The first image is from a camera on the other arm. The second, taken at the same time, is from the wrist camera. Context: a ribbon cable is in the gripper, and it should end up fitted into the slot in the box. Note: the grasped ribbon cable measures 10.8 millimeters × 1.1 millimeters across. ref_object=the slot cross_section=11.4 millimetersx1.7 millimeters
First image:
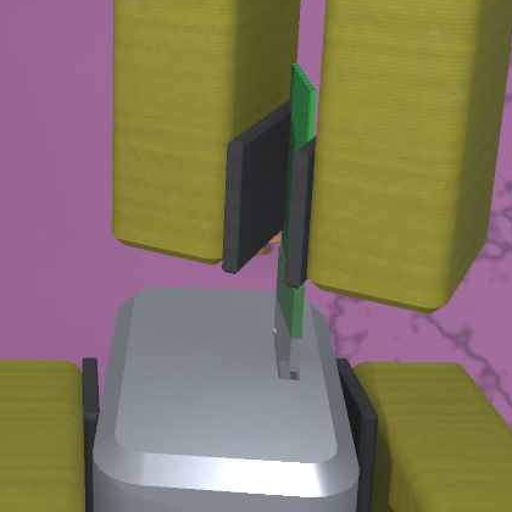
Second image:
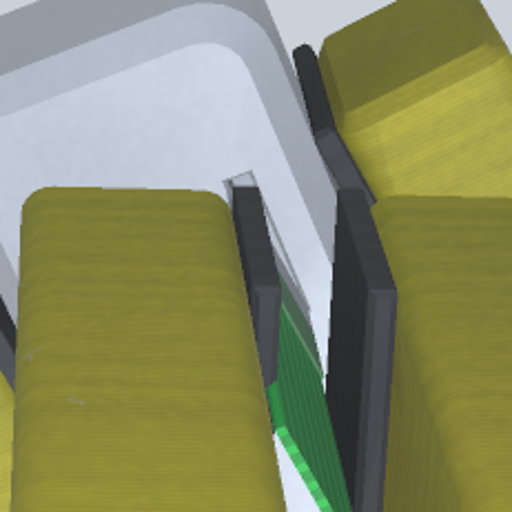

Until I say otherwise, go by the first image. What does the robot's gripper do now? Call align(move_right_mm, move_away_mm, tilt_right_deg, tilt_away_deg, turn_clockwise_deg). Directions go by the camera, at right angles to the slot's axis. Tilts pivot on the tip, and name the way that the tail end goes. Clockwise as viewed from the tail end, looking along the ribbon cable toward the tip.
align(0.0, -0.1, -1, 1, 6)
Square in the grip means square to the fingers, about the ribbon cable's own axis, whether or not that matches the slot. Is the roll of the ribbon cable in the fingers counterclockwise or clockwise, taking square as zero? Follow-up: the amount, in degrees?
Counterclockwise, 29°
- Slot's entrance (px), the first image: (286, 353)
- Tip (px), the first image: (286, 347)
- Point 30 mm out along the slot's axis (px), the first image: (300, 96)
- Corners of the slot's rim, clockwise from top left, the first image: (275, 330), (290, 330), (297, 378), (281, 377)
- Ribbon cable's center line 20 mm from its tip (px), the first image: (296, 181)
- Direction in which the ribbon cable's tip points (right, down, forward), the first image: [0.02, 0.94, 0.33]
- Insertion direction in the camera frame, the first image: [0.02, 0.95, 0.31]
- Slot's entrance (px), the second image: (267, 246)
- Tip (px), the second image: (267, 249)
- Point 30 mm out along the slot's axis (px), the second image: (310, 473)
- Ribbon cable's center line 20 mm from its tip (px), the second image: (298, 395)
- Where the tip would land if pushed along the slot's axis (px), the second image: (266, 245)
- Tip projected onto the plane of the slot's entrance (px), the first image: (285, 352)
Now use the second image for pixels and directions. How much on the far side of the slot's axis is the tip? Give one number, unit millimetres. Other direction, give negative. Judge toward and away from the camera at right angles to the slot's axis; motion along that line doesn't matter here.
-0.1
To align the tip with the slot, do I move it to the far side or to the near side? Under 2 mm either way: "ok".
ok
